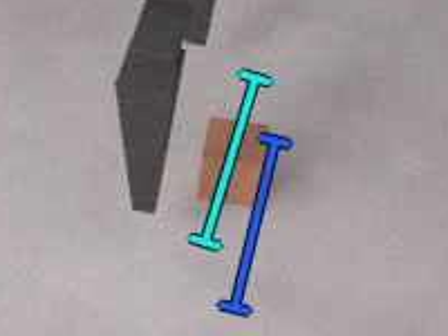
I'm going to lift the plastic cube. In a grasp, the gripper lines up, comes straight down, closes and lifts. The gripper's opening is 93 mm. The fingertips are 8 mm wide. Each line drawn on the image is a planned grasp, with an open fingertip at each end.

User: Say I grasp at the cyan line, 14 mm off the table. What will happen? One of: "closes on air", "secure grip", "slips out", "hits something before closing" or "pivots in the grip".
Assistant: secure grip
